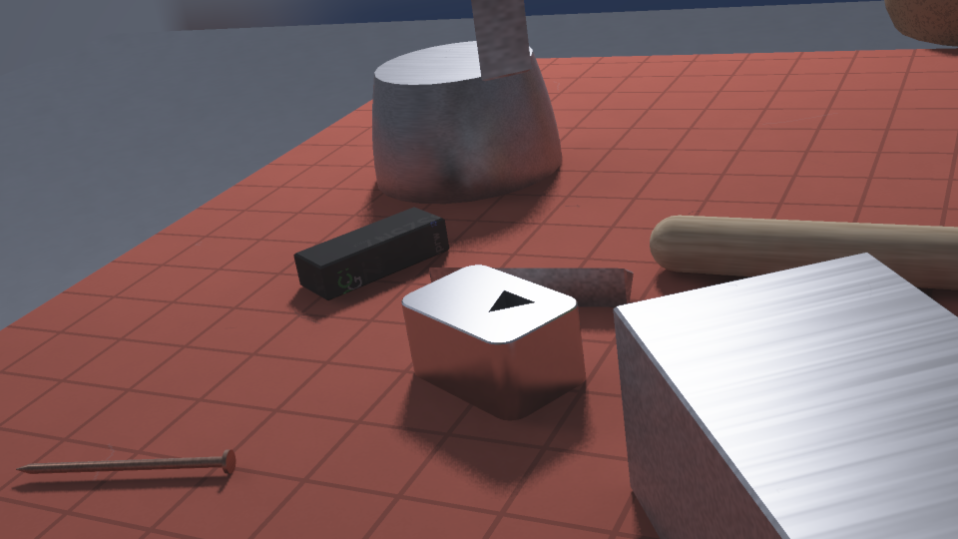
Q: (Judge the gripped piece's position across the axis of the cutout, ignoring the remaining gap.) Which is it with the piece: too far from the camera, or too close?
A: Too close to the camera, 1.2 mm.
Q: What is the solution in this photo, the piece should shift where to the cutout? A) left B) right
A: A
